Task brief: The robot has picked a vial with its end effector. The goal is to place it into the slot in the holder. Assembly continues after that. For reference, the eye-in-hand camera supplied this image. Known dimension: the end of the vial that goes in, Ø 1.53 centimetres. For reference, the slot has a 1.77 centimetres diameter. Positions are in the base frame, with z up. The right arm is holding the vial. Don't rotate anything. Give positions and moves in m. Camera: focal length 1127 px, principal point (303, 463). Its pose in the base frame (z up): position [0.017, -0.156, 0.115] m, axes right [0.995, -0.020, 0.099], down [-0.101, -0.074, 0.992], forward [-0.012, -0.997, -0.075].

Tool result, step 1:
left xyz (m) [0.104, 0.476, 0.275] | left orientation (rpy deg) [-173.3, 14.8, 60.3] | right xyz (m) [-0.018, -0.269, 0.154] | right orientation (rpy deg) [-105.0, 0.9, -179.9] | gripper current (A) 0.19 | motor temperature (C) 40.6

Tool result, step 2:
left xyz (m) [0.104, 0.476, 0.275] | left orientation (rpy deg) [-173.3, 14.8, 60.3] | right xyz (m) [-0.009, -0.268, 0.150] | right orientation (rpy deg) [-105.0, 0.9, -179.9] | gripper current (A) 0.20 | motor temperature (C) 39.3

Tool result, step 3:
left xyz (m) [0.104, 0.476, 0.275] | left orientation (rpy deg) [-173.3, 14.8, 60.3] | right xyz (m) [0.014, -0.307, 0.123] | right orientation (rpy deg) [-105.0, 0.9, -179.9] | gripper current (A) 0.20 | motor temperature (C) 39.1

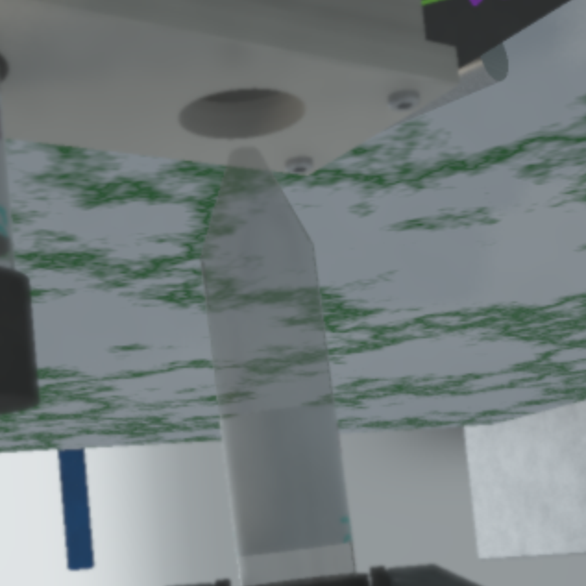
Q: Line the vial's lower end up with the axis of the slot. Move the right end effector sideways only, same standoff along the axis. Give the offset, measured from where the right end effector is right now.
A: [0.000, -0.004, 0.000]
